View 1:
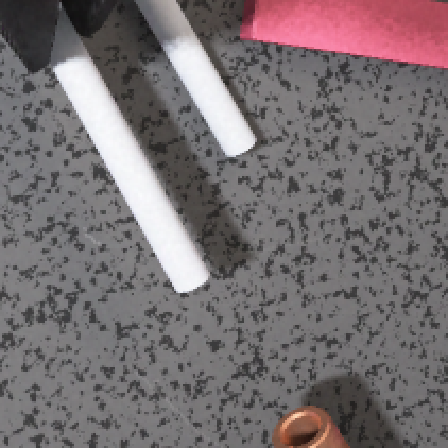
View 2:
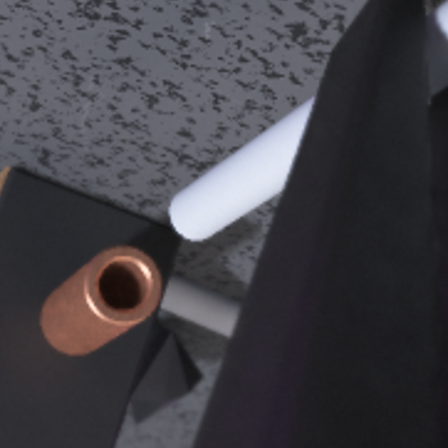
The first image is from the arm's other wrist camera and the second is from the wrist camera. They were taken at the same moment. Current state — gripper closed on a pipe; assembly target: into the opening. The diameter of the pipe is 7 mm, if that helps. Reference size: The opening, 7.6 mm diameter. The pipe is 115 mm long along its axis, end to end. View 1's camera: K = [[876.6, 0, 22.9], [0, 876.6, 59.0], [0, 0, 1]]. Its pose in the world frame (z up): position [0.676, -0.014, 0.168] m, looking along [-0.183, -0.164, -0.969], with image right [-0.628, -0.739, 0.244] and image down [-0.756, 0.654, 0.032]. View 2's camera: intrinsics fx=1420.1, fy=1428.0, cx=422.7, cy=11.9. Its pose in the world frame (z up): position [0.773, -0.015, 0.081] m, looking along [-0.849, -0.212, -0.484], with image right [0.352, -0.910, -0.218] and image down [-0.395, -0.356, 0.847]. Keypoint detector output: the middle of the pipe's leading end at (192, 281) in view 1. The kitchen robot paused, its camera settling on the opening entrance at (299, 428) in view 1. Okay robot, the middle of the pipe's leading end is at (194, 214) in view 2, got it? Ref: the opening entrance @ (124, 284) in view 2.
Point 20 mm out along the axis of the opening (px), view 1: (246, 347)
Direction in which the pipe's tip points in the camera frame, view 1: [0.49, 0.87, 0.06]
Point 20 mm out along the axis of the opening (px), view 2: (163, 255)
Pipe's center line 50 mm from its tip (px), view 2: (399, 75)
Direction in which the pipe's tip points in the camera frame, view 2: [-0.55, 0.39, 0.74]
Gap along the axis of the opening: 36.4 mm
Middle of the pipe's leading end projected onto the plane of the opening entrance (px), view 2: (119, 271)
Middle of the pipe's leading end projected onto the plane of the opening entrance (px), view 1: (290, 429)
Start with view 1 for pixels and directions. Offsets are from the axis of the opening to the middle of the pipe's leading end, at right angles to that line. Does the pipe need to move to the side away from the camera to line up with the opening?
No
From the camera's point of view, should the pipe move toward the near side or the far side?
Toward the near side.
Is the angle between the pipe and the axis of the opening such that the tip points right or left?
Left
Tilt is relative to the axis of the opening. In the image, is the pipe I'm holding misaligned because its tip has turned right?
No
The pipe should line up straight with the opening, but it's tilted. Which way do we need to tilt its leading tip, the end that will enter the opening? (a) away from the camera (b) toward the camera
a
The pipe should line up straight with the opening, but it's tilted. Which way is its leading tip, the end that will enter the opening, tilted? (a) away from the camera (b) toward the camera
b
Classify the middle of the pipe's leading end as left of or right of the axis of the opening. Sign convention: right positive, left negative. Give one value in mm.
-1.7
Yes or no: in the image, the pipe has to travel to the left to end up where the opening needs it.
No
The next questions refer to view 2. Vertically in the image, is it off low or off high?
High
